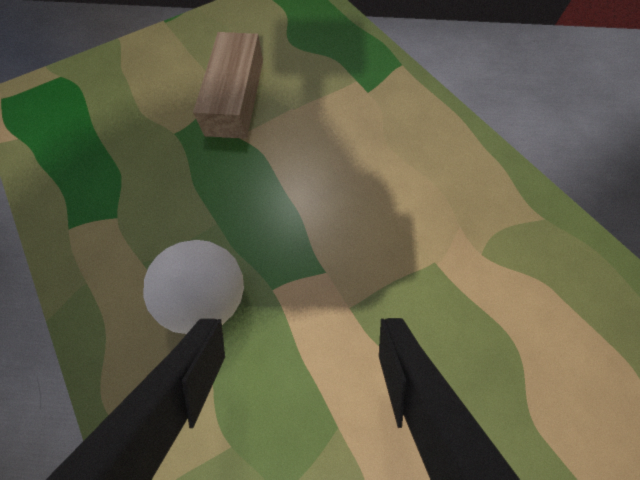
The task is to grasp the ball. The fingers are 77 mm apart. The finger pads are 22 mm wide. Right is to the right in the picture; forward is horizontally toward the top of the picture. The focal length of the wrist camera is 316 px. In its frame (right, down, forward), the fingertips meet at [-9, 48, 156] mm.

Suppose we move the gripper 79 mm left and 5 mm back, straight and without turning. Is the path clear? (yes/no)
yes

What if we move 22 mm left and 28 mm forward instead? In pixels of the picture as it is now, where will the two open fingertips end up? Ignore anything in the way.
[187, 284] and [333, 283]

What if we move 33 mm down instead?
[239, 344] and [370, 343]

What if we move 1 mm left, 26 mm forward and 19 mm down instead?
[236, 295] and [369, 294]

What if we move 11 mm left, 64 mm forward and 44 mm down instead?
[237, 249] and [346, 249]
